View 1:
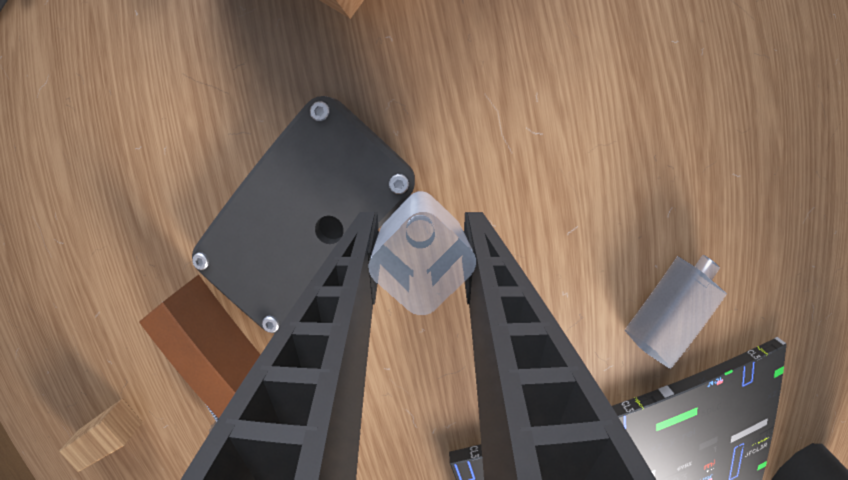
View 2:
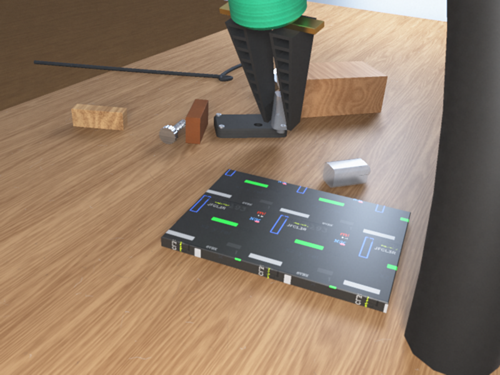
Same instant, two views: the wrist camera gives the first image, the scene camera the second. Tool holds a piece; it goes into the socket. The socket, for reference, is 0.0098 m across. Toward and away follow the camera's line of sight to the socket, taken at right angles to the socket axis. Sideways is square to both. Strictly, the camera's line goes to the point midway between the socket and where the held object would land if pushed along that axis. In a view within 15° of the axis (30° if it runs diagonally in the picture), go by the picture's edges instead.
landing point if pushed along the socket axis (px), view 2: [280, 132]
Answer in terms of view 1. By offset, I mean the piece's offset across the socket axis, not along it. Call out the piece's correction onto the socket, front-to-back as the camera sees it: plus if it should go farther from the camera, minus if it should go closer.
+13.2 mm
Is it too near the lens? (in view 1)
Yes
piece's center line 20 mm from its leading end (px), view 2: [282, 114]
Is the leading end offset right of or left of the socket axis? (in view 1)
right
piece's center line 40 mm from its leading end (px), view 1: [422, 262]
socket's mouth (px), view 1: [329, 230]
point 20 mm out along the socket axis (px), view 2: [259, 107]
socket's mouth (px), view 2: [258, 124]
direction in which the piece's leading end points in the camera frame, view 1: [-0.02, -0.23, 0.97]
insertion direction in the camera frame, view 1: [0.00, -0.26, 0.96]
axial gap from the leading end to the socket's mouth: 0.3 mm
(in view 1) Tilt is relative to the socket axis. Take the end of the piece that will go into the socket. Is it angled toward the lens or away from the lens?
Away from the lens
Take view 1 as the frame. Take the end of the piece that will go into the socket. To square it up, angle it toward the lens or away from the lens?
Toward the lens
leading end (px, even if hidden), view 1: [419, 228]
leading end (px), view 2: [280, 131]
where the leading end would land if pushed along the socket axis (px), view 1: [420, 227]
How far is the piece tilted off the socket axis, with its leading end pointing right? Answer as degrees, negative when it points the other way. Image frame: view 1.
0
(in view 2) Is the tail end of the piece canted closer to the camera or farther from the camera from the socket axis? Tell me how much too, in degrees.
farther, 1 deg
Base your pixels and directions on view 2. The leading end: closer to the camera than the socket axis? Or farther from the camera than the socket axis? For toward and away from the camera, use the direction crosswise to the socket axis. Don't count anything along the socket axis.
closer
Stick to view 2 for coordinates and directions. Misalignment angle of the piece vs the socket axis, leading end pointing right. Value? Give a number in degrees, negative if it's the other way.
-2
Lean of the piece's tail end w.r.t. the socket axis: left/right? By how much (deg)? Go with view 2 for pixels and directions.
right, 2 deg
